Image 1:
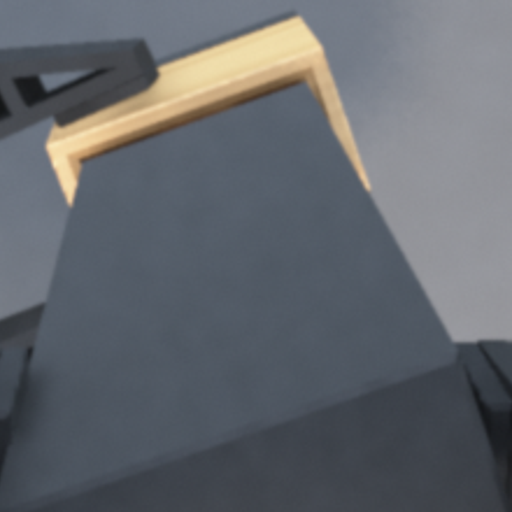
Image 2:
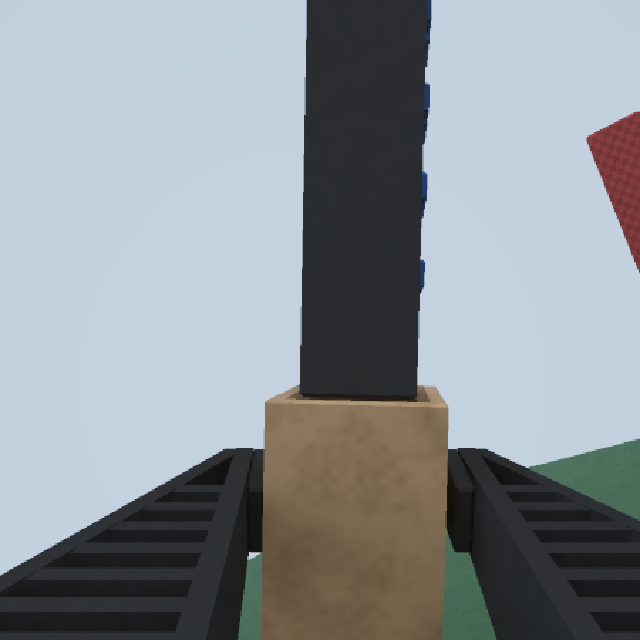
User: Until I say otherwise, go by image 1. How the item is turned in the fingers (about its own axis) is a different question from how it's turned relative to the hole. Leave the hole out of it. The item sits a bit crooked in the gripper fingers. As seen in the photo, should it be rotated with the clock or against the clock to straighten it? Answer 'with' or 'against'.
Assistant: with
